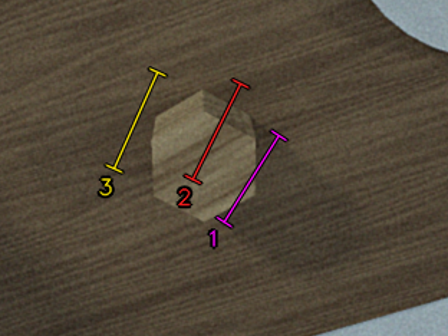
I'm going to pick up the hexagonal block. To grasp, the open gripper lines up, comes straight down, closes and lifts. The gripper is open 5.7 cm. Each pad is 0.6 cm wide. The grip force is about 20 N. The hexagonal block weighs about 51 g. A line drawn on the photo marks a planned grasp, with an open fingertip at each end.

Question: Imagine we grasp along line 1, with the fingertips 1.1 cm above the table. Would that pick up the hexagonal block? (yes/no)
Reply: no
